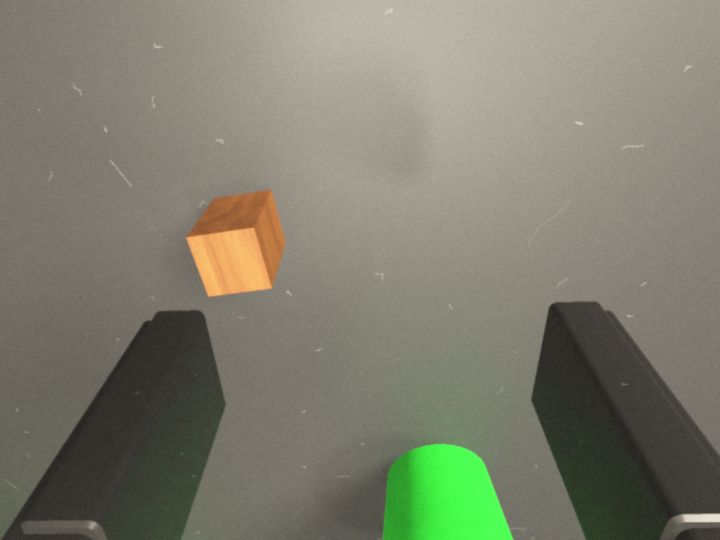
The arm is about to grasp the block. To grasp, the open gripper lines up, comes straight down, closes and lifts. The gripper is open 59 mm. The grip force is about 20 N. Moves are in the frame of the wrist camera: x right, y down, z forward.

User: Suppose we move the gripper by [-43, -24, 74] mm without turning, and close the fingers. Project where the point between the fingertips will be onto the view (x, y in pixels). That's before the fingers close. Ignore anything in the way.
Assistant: [240, 245]

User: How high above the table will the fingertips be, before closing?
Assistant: 21 mm

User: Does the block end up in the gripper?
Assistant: Yes.

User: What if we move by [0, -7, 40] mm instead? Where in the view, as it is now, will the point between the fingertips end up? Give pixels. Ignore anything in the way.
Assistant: [371, 306]

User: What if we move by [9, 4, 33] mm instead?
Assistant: [408, 350]
